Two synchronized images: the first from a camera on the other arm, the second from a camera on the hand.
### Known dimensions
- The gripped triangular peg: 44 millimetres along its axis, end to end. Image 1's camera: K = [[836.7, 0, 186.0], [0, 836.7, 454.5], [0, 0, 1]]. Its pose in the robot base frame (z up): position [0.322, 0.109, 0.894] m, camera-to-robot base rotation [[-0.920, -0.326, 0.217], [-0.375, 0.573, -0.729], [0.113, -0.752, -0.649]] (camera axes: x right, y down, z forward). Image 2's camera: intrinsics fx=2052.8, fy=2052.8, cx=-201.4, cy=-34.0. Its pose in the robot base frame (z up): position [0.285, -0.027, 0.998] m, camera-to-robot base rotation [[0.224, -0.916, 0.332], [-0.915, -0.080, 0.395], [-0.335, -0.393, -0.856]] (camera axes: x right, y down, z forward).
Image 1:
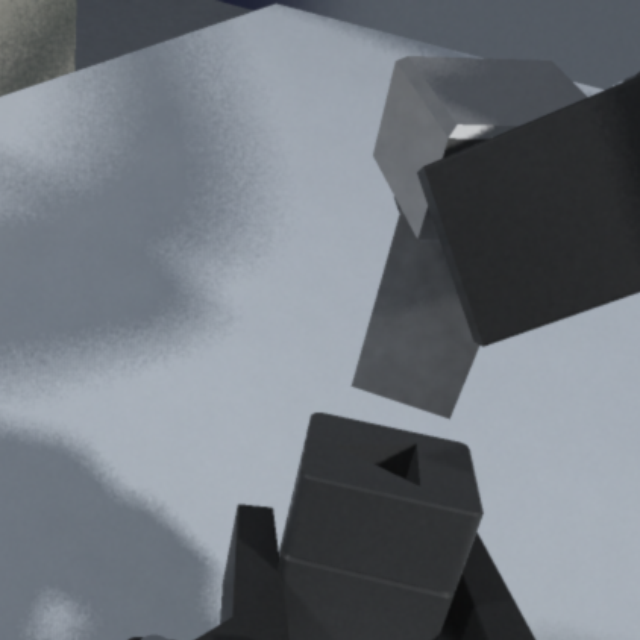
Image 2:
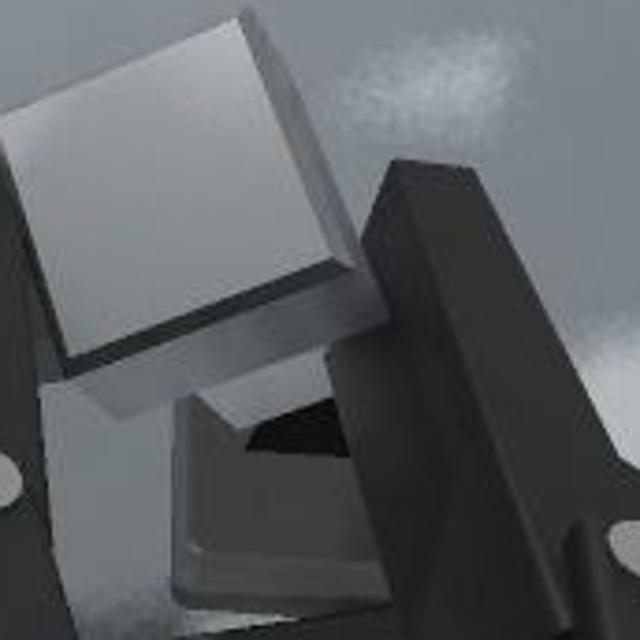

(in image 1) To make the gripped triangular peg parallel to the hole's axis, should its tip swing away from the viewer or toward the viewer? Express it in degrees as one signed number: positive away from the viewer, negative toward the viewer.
-18
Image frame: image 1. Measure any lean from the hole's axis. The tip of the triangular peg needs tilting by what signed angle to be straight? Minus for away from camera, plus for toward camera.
+18°
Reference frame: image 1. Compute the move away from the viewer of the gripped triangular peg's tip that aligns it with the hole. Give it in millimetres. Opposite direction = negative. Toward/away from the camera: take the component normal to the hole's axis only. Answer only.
4
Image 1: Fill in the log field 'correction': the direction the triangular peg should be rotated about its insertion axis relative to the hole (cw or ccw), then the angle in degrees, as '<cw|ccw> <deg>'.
cw 20
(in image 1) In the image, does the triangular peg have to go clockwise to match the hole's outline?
Yes.
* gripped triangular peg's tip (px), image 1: [406, 385]
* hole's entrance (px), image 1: [390, 457]
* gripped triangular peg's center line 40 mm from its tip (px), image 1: [496, 124]
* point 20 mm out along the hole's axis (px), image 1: [424, 341]
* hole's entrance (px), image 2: [330, 406]
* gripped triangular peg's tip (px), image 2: [303, 351]
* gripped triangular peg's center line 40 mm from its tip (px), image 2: [171, 203]
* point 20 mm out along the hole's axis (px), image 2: [358, 350]
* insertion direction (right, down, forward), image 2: [0.12, 0.42, 0.90]
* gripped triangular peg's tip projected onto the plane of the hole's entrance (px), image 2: [288, 390]
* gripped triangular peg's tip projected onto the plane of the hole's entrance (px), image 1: [383, 466]
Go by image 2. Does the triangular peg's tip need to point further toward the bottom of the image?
No
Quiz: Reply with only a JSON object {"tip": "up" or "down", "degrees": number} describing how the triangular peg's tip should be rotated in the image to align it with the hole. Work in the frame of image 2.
{"tip": "up", "degrees": 2}
